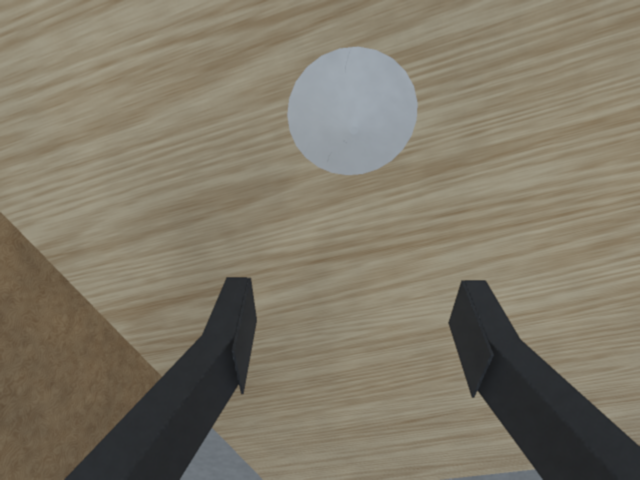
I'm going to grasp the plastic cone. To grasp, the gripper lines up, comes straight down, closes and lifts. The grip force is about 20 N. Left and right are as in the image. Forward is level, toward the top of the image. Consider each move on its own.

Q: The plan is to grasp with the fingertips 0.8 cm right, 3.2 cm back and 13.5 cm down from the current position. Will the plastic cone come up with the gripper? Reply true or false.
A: false

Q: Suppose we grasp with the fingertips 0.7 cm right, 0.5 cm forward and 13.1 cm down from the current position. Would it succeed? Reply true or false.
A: false

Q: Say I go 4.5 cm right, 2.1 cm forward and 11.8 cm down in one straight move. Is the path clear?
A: Yes.

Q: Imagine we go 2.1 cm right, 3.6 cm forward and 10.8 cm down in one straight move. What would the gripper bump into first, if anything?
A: Nothing

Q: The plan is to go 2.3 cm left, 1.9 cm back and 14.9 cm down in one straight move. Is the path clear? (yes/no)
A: no
